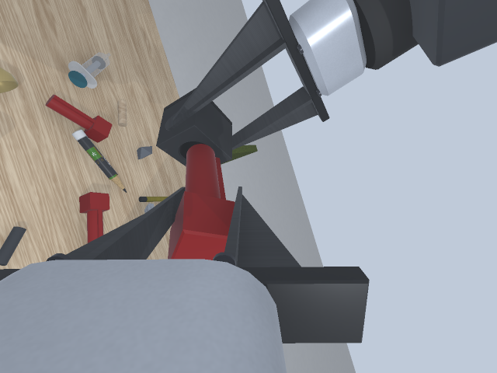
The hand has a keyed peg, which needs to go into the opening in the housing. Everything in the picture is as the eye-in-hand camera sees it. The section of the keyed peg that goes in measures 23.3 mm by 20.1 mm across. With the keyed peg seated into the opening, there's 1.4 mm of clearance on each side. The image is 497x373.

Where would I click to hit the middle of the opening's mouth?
(195, 153)

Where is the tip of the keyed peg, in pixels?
(200, 156)

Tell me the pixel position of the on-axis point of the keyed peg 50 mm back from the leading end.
(203, 204)

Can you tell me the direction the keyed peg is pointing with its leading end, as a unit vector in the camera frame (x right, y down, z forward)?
[-0.17, -0.63, 0.75]

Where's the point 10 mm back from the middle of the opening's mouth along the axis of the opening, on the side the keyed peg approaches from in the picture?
(194, 164)

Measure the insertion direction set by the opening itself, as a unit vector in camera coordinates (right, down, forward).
[-0.04, -0.85, 0.53]

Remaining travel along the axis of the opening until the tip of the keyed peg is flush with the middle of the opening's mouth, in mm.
3.5 mm

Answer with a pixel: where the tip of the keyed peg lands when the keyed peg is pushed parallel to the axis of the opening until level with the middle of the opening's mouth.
(201, 152)

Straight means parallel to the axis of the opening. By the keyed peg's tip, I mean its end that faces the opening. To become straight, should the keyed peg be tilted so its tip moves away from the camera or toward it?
It should be tilted so its tip moves toward the camera.

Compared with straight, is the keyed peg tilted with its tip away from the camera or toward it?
It's tilted with its tip away from the camera.

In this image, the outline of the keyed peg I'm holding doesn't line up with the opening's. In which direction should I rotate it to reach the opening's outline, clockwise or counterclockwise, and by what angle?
Clockwise, 32°.

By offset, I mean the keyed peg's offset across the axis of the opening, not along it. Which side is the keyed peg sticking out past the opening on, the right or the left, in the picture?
right

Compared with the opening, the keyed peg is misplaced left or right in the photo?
Right

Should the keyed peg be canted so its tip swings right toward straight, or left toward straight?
Right
